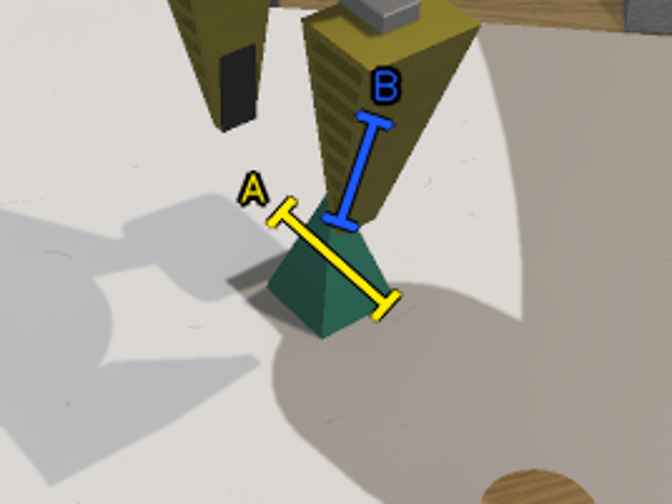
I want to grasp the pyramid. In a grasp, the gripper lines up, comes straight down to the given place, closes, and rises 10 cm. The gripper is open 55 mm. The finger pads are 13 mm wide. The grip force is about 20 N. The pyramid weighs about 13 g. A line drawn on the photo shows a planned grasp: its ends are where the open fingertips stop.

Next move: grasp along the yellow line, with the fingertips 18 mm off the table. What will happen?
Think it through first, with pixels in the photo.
Open fingertips: (281, 212) and (385, 305)
Way in: clear.
The fingers overlap it by 28 mm from their tips.
Width at the pads: 18 mm
Once gripped, the pads press on it about 20° from head-on.
Weight: about 13 g
Center of mass: (331, 267), 1 mm horizontally from the middle of where it's gripped
The pads can hold that.
Answer: It's held firmly, and lifts cleanly.
